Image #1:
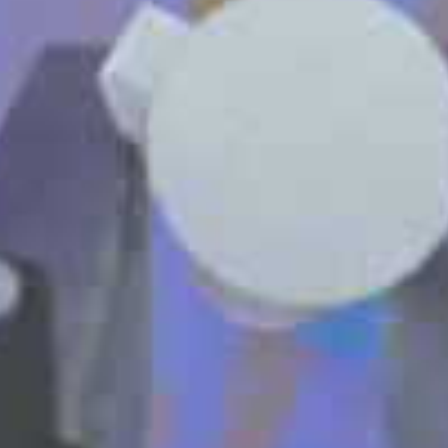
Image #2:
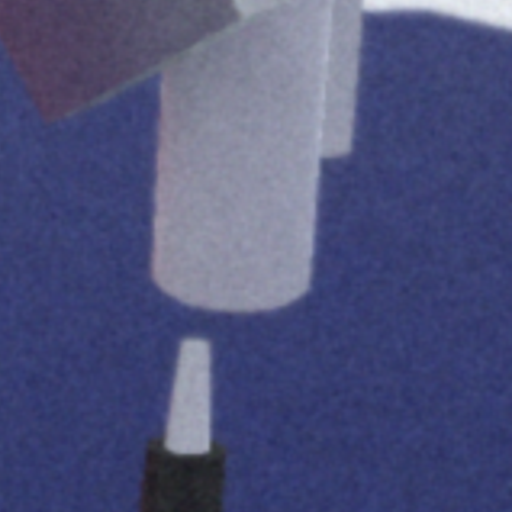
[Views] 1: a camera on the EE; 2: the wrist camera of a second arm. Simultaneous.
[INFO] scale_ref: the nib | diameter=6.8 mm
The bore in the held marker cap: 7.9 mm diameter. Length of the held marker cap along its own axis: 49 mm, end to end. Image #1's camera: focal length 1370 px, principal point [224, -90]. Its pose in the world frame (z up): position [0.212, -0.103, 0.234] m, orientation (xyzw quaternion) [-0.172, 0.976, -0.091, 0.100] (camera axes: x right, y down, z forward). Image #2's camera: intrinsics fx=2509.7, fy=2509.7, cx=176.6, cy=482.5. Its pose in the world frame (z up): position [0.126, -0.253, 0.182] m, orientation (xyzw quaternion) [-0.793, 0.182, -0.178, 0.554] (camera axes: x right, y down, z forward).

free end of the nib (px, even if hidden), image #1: [319, 245]
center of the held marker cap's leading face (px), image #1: [268, 241]
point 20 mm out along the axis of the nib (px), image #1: [287, 252]
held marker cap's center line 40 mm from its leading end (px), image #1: [296, 168]
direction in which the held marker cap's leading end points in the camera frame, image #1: [0.00, 0.31, 0.95]
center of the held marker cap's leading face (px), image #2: [230, 279]
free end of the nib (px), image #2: [195, 343]
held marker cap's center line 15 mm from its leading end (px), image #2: [243, 91]
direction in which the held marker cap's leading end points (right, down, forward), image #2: [-0.05, 0.87, 0.49]
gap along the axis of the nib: 4.5 mm
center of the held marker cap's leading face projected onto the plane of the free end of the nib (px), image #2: [225, 337]
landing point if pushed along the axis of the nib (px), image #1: [276, 240]
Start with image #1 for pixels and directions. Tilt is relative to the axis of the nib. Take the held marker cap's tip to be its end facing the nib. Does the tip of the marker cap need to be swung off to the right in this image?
Yes.
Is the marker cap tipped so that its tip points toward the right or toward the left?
Its tip points toward the left.
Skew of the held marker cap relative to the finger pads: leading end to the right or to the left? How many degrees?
0.0°
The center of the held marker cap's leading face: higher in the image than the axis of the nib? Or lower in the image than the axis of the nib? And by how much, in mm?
higher, 0.3 mm
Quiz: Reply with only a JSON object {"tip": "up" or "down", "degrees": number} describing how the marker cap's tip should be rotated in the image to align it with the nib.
{"tip": "up", "degrees": 5.5}
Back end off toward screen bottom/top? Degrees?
Toward screen top, 5.5°
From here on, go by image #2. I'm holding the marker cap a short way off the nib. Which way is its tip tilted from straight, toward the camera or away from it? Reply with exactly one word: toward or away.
away
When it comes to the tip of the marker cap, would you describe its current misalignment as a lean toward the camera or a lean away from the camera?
Away
